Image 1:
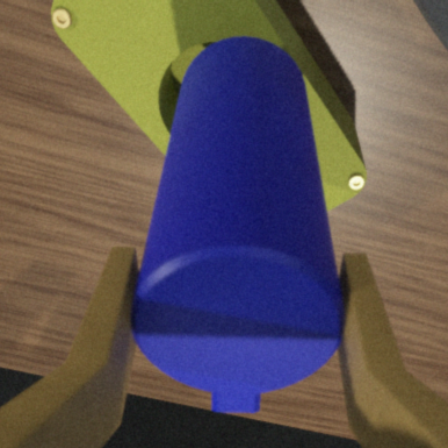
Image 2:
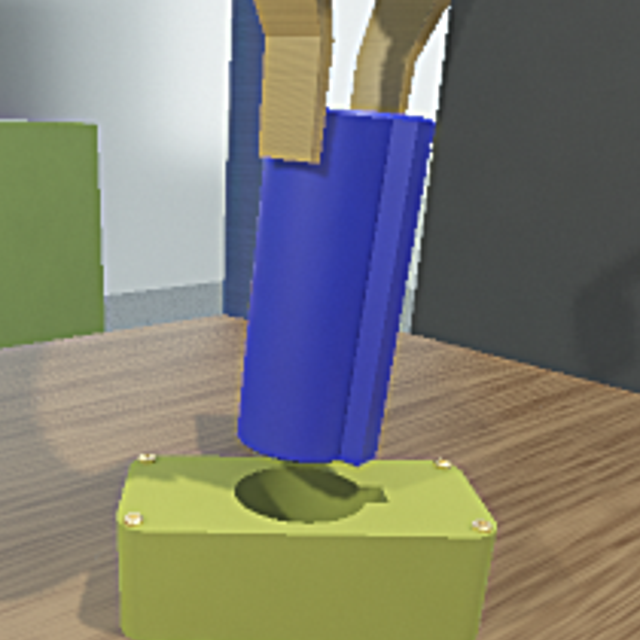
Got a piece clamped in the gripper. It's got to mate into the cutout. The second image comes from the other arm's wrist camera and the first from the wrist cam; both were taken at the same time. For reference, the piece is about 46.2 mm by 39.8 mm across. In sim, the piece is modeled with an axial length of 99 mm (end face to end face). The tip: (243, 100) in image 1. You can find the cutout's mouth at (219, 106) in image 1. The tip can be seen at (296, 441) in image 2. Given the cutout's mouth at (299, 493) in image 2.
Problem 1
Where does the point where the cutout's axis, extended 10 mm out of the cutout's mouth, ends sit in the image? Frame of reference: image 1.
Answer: (217, 118)
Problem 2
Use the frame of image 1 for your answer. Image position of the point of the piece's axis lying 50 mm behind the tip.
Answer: (241, 187)
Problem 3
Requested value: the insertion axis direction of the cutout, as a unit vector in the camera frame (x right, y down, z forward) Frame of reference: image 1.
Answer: [0.04, -0.64, 0.77]
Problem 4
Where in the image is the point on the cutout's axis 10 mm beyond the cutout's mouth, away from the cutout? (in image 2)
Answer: (301, 464)
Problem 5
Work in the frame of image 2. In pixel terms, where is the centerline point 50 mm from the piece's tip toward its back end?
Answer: (317, 287)
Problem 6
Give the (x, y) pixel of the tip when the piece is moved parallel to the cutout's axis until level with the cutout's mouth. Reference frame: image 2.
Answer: (294, 478)
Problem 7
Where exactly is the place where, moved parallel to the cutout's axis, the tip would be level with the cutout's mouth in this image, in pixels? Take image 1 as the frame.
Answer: (245, 84)
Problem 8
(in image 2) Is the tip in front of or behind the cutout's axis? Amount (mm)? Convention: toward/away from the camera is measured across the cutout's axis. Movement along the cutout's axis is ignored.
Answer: behind, 12 mm
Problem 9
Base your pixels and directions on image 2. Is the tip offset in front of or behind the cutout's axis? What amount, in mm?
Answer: behind, 12 mm
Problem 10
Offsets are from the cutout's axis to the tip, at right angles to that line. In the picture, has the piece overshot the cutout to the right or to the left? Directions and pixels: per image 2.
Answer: It has overshot to the left.
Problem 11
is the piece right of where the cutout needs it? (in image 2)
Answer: no
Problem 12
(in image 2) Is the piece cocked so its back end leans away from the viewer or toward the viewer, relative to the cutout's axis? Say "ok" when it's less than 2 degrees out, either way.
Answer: ok
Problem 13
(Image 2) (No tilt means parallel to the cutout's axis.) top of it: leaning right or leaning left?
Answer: right
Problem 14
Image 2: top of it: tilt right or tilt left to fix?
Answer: left
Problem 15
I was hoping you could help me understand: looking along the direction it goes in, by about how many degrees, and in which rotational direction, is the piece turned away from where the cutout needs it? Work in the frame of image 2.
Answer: 38° clockwise
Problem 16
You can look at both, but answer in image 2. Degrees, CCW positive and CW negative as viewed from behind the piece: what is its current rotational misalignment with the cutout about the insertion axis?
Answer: -38°
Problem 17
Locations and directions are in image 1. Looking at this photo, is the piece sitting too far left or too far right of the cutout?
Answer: It's sitting too far right.
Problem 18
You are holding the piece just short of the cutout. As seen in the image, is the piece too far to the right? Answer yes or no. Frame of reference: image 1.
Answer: Yes
